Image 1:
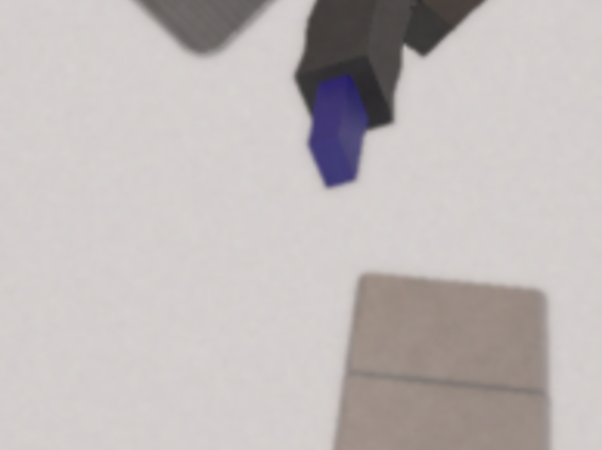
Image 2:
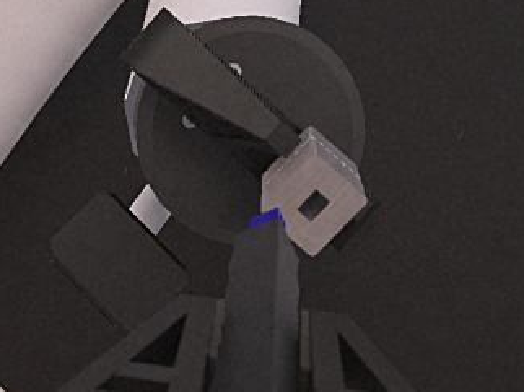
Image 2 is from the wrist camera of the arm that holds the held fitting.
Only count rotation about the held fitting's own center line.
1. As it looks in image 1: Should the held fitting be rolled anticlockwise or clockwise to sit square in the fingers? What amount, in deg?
30° anticlockwise
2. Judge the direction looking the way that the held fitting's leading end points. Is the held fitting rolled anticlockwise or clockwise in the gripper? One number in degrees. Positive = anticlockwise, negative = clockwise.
30
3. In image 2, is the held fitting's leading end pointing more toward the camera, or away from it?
away
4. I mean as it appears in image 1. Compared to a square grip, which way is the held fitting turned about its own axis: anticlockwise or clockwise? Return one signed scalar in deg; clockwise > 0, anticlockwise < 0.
30
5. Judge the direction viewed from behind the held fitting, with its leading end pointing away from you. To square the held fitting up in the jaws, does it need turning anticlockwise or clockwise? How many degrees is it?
30° clockwise
